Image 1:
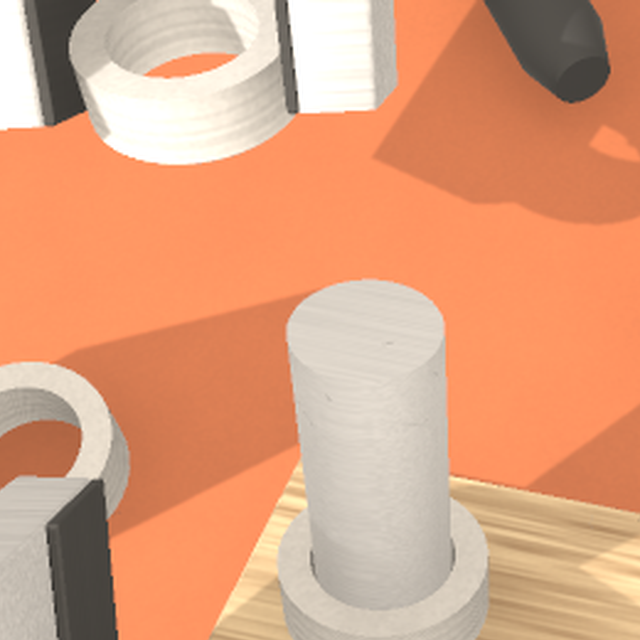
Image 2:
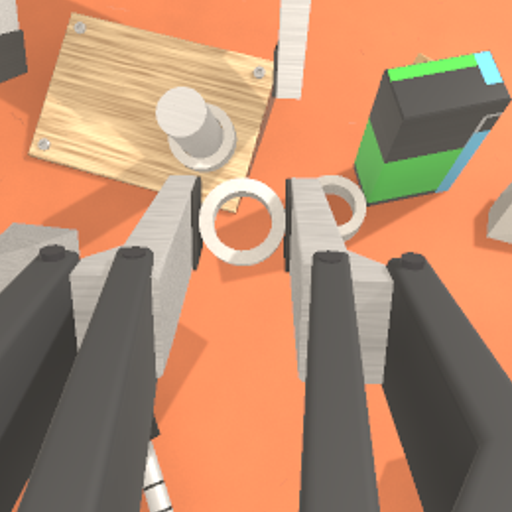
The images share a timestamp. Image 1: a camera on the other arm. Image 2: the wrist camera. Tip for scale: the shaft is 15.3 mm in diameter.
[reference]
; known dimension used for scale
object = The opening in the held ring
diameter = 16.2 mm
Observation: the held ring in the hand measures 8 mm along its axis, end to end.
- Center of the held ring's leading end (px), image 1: [199, 97]
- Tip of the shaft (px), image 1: [365, 329]
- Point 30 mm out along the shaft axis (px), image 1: [344, 50]
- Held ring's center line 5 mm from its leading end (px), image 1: [188, 57]
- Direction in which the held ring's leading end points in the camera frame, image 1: [0.04, 0.61, 0.79]
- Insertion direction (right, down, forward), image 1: [-0.04, 0.66, 0.75]
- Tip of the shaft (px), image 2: [181, 111]
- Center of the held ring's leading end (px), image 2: [243, 224]
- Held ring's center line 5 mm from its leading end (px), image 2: [242, 222]
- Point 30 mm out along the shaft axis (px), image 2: [155, 80]
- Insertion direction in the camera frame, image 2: [0.10, 0.09, 0.99]
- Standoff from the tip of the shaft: 3.8 mm
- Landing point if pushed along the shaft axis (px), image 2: [244, 225]
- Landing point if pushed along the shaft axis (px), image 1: [204, 127]
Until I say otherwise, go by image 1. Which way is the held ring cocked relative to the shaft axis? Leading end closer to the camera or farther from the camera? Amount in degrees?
3° farther
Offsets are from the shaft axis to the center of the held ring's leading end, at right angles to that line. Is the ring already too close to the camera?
No
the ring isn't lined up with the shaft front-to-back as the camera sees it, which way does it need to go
forward, toward the camera
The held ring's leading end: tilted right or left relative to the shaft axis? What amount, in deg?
5° right
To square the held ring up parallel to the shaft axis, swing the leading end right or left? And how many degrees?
5° left
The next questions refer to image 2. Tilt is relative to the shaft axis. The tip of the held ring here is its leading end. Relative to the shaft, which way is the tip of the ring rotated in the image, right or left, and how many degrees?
Left, 5 degrees
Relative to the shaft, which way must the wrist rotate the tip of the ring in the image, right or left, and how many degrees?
Right, 5 degrees
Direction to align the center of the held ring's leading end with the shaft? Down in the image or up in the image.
Up
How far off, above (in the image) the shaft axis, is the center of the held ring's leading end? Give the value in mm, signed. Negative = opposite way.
-34.1
